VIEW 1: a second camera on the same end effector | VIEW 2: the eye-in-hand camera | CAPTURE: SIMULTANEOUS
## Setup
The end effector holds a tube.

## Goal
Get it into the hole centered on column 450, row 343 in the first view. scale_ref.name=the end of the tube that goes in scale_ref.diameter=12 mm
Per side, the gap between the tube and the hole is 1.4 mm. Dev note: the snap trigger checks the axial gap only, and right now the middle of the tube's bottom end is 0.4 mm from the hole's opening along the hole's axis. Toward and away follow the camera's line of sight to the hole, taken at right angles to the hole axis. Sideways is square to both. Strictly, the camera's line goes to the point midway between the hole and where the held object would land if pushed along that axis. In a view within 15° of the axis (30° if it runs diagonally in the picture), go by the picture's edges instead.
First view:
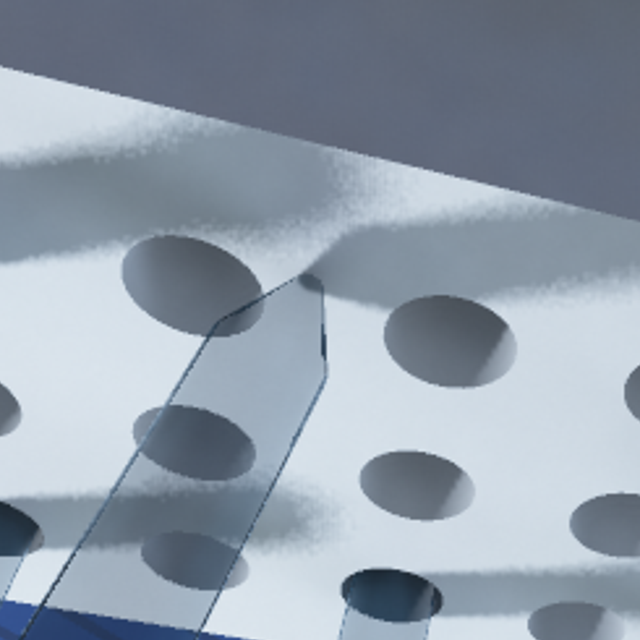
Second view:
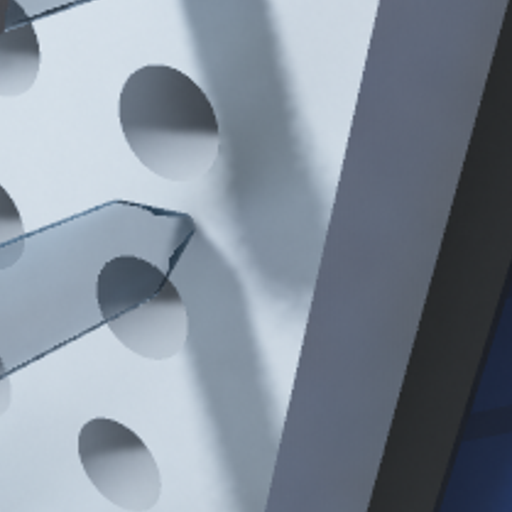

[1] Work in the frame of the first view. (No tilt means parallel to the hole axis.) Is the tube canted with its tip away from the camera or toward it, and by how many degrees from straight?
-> Tip toward the camera, 3°
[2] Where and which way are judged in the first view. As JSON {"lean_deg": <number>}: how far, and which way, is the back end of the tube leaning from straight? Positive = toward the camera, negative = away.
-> {"lean_deg": -3}
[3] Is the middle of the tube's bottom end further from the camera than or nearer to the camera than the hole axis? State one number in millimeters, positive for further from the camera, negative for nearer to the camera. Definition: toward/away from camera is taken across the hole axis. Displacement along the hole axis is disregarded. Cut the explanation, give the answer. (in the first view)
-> -4
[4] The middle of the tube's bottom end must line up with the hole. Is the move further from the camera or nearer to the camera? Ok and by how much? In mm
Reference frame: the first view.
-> 4 mm further
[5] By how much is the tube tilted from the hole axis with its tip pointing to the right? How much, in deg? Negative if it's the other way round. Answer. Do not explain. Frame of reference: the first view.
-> 8
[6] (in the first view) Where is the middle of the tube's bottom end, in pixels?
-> (309, 284)
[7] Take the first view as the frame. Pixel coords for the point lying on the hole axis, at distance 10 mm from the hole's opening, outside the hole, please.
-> (436, 412)
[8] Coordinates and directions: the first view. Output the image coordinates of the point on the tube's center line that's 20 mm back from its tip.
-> (228, 428)
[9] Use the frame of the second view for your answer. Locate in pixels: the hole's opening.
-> (141, 308)
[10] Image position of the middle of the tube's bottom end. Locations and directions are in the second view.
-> (185, 225)
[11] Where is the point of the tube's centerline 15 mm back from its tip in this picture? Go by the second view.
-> (100, 263)
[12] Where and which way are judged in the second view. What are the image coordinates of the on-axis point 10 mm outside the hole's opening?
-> (88, 348)
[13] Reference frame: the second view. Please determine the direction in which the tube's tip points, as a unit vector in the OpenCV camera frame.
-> [0.47, -0.13, 0.87]
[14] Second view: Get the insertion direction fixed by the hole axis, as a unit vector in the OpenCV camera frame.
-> [0.46, -0.28, 0.84]
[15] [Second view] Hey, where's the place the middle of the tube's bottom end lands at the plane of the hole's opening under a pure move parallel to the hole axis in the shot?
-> (187, 223)
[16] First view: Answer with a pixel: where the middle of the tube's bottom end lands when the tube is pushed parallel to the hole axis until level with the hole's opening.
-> (310, 281)
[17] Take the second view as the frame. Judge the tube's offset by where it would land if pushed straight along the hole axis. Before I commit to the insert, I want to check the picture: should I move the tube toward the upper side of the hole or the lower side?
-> Move it toward the lower side in the picture.
